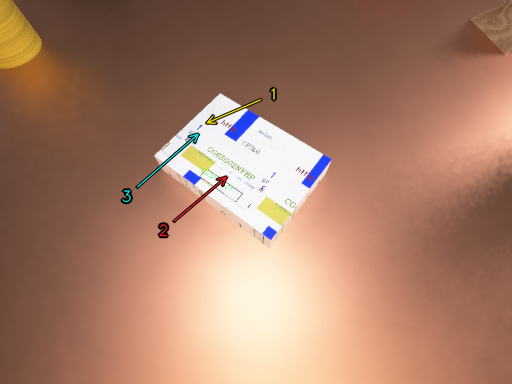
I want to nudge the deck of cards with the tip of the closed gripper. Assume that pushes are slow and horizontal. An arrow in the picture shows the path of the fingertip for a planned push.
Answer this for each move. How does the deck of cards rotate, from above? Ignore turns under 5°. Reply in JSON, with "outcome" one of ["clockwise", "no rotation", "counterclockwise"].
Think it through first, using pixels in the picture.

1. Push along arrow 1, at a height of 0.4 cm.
Center of mass: (243, 164)
Path: (260, 99) to (207, 122)
Looking along the push, its line passes 4.7 cm right of the center of mass.
Pushing on the right turns it counterclockwise.
Answer: {"outcome": "counterclockwise"}
